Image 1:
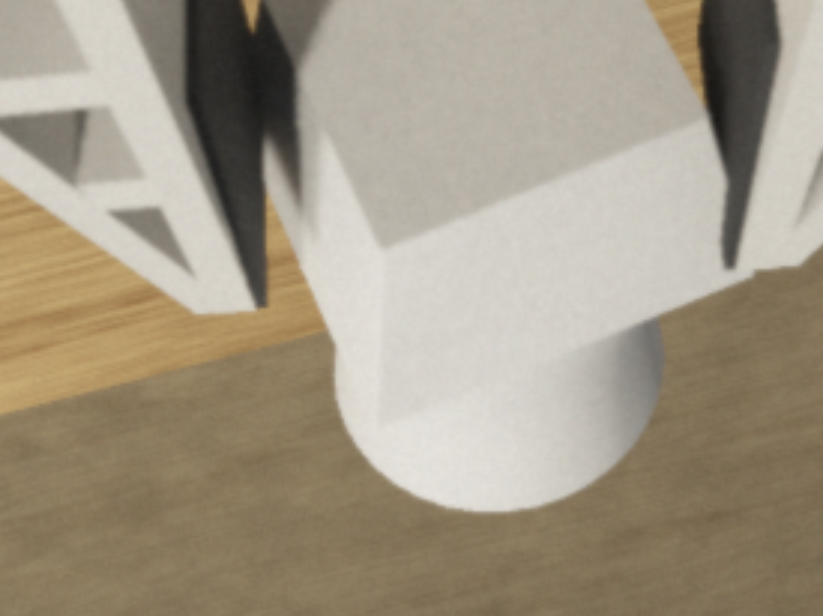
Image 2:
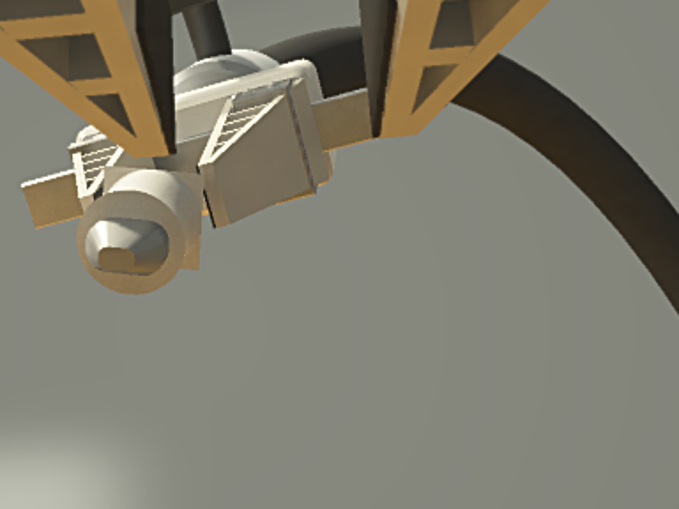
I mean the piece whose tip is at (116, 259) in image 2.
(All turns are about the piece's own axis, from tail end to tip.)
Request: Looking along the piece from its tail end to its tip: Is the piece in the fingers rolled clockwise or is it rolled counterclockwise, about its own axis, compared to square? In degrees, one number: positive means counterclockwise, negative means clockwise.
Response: 20

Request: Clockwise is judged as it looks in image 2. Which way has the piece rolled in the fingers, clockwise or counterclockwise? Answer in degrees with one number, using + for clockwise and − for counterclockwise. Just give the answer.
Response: 20

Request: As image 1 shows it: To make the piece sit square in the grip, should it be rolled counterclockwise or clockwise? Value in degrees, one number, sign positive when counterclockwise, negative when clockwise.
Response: -20

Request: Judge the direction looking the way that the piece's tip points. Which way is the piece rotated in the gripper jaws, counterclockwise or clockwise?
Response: Counterclockwise
